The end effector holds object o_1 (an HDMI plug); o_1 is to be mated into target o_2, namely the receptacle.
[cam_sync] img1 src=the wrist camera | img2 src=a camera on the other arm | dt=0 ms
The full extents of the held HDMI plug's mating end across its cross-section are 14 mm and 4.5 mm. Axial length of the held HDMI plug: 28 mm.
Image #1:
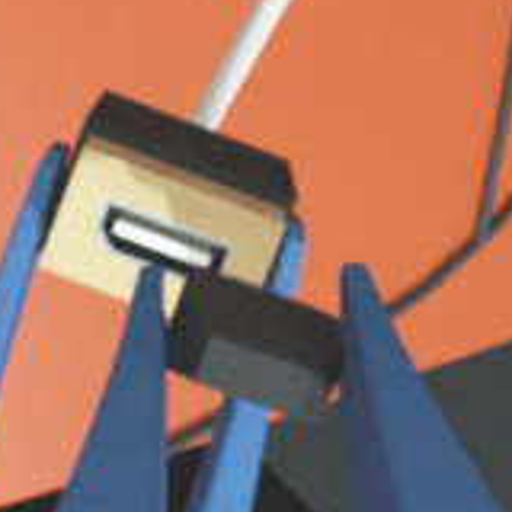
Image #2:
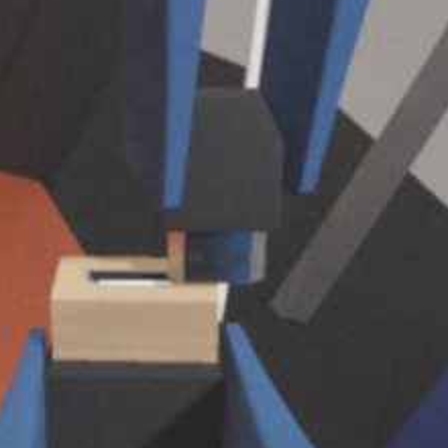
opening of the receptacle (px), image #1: x=161, y=246
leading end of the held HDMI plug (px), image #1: x=252, y=302
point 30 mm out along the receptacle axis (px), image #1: x=148, y=310
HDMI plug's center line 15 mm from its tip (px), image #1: x=253, y=339
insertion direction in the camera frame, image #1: [0.04, -0.13, 0.99]
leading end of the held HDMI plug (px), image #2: x=215, y=278
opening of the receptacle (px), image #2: x=136, y=278
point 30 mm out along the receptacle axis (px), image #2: x=135, y=82
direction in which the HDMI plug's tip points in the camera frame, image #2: [0.03, 0.92, 0.40]
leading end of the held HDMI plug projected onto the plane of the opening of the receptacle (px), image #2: x=215, y=285
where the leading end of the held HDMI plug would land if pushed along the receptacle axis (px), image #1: x=252, y=300
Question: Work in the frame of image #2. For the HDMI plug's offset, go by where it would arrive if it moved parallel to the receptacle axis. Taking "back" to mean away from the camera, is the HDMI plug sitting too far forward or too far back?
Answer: too far forward
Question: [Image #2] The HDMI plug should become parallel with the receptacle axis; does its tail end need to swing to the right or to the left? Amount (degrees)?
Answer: 0°
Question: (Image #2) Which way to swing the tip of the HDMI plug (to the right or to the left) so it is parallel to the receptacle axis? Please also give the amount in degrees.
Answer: 0°
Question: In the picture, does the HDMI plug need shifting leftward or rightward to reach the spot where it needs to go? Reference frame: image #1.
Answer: It needs shifting leftward.
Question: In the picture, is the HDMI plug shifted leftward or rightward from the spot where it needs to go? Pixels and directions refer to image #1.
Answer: It's shifted rightward.
